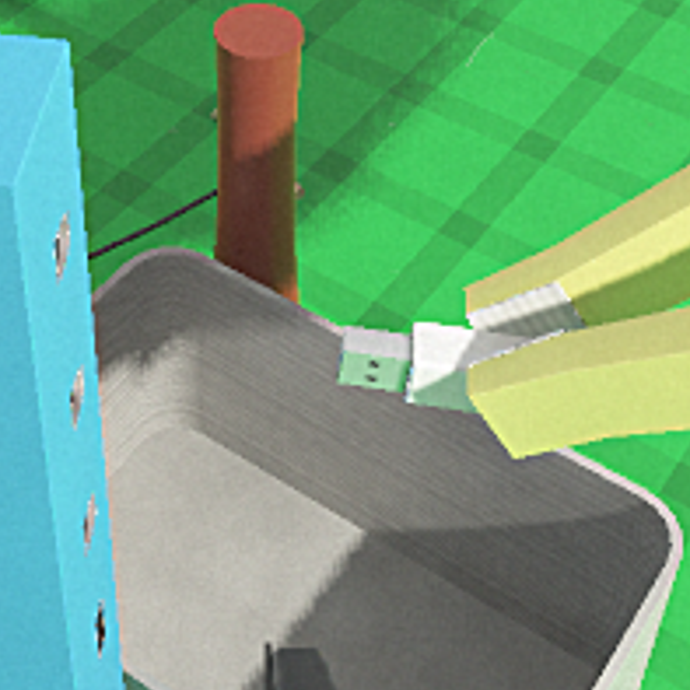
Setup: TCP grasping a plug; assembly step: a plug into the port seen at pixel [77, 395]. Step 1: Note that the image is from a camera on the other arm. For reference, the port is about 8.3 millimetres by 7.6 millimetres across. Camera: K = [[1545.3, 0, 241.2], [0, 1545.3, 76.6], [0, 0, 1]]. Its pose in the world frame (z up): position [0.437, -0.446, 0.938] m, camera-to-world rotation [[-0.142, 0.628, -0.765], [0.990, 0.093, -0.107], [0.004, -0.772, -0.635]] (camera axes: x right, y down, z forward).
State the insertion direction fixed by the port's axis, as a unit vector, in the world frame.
[0.00, -1.00, 0.00]
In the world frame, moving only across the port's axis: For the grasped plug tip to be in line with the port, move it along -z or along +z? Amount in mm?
13 mm +z
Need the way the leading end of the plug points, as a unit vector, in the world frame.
[0.04, -0.99, 0.10]
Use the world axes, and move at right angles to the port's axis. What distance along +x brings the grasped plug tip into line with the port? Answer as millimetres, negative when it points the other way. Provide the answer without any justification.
26
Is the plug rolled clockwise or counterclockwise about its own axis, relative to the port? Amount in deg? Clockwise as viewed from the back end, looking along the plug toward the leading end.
Hard to tell from this view: probably between 22° clockwise and 14° counterclockwise. A closer look or another angle would help.
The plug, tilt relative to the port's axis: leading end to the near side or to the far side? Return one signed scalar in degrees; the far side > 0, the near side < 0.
-6
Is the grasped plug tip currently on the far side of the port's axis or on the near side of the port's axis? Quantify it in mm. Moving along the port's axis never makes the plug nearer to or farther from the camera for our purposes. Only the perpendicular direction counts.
Can't tell exactly from this view: probably between 17 mm to the far side and 30 mm to the far side. I'd look again from closer, or from another side.
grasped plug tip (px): [340, 351]
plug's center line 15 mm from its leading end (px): [425, 363]
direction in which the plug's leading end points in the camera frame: [-0.99, -0.14, 0.01]
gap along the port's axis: 40 mm
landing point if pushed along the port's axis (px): [114, 326]
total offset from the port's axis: 29 mm
